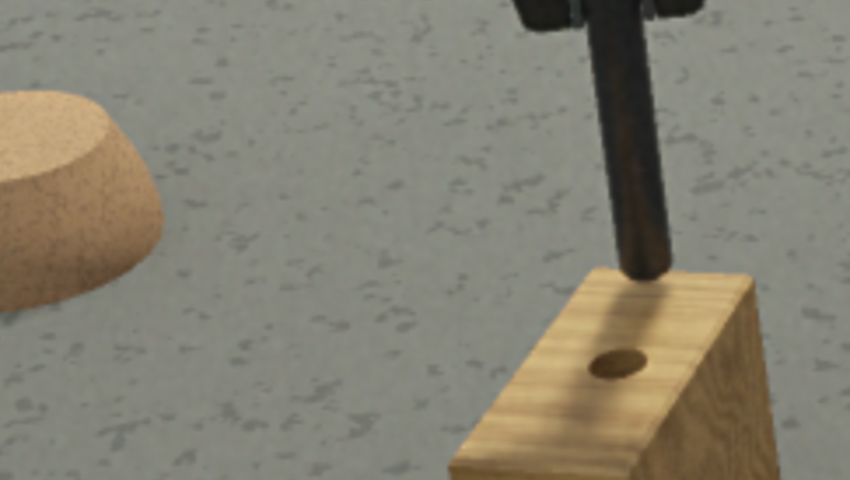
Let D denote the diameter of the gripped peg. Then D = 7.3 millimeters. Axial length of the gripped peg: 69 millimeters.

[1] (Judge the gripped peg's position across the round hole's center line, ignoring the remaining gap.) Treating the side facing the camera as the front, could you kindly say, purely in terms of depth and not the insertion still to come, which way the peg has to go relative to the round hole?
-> Toward the front

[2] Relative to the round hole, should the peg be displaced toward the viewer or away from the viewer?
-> Toward the viewer

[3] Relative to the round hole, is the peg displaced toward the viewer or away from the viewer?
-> Away from the viewer

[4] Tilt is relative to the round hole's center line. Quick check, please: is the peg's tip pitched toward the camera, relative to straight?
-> No

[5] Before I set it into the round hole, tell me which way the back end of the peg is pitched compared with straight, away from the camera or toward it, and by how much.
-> Toward the camera by 17°

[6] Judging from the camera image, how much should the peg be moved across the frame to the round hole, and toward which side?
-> 5.4 mm toward the left

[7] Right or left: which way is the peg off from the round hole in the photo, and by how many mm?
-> Right, 5.4 mm

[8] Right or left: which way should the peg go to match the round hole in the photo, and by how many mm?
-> Left, 5.4 mm
